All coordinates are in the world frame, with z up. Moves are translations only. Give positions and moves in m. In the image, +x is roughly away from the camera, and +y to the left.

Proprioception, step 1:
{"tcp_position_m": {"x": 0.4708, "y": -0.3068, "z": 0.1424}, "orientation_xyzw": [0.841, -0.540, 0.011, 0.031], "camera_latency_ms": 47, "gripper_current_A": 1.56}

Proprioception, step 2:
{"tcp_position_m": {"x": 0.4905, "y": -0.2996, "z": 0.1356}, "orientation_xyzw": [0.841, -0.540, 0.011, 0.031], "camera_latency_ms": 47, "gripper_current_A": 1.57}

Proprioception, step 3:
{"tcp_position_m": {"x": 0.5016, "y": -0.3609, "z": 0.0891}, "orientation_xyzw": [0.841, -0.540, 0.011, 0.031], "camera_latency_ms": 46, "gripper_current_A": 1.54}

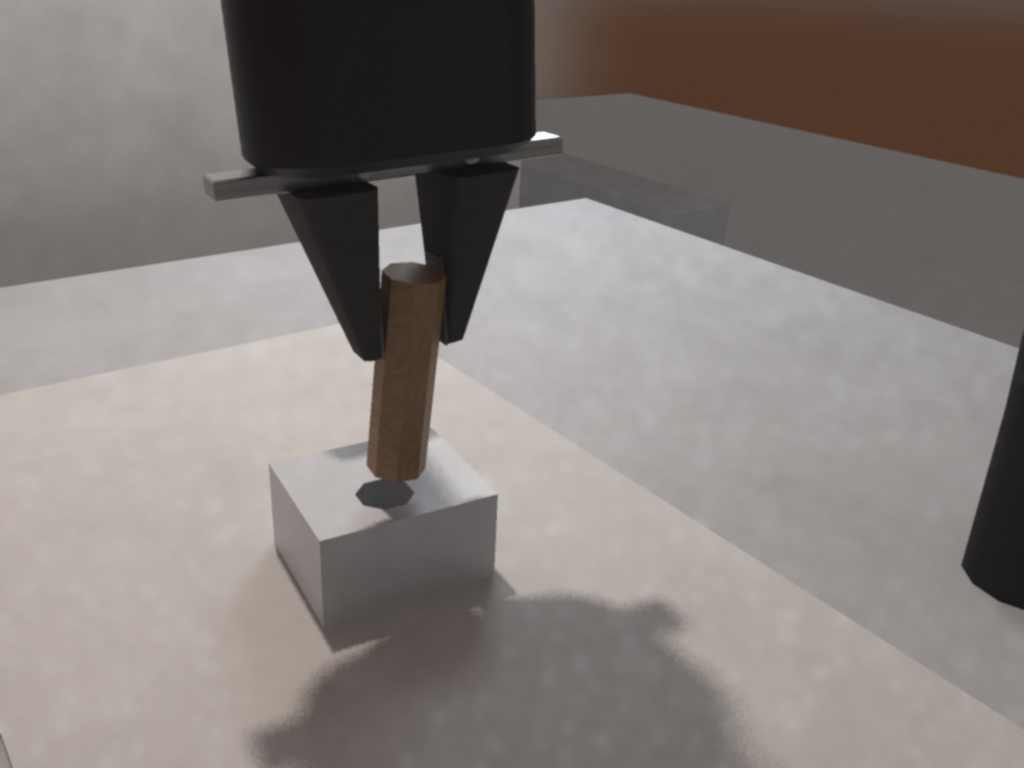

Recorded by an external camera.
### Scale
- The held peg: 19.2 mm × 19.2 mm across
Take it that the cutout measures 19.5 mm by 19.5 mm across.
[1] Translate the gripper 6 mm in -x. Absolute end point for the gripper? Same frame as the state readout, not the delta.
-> {"x": 0.4956, "y": -0.3609, "z": 0.0891}
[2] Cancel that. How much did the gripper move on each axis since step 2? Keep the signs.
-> {"x": 0.0111, "y": -0.0613, "z": -0.0465}
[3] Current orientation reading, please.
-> [0.841, -0.540, 0.011, 0.031]
